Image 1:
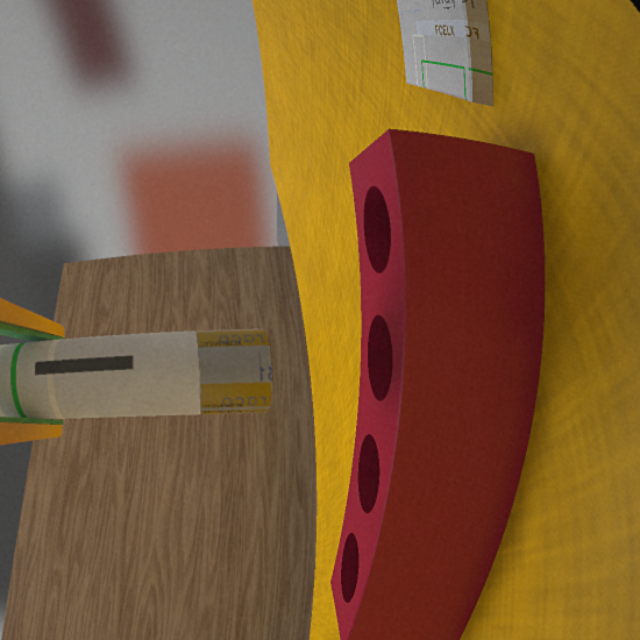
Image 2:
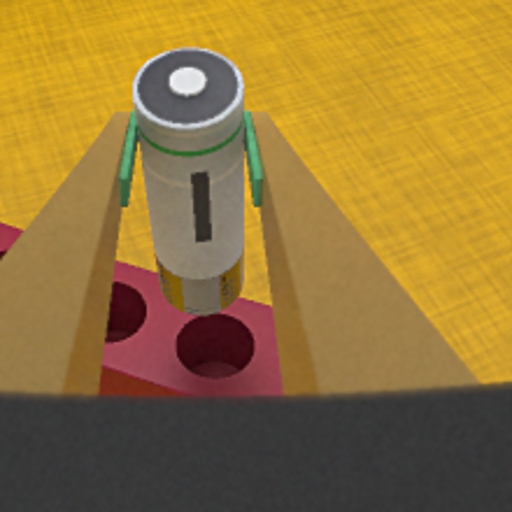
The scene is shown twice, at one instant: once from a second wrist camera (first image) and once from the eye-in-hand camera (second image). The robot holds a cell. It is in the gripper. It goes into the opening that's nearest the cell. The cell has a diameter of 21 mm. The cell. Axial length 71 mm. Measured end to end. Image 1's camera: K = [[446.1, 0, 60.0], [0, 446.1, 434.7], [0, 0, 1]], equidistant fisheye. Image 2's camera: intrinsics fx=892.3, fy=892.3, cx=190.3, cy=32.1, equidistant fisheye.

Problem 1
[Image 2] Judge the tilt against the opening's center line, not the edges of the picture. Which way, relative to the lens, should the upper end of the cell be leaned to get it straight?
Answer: Away from the lens
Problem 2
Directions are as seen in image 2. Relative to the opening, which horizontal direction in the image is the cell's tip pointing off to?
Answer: Right
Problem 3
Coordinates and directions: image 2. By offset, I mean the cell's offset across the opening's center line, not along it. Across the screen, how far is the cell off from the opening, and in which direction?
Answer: 3.5 mm to the left
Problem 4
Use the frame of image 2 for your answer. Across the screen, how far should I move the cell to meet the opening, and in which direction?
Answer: 3.5 mm to the right
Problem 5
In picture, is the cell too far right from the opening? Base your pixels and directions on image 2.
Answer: No
